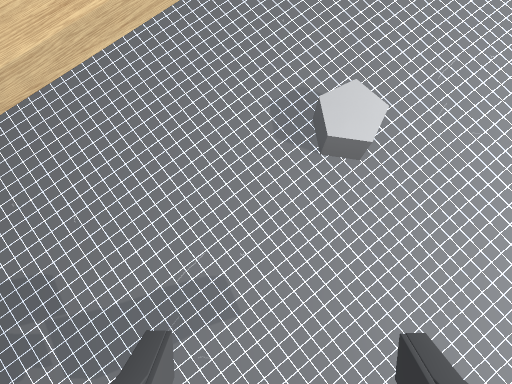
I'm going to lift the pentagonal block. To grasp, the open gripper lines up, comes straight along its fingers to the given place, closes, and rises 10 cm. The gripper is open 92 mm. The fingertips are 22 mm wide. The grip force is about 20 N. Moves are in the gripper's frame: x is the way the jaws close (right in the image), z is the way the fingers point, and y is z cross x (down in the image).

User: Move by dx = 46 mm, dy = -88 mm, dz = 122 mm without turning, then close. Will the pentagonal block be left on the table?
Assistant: No.
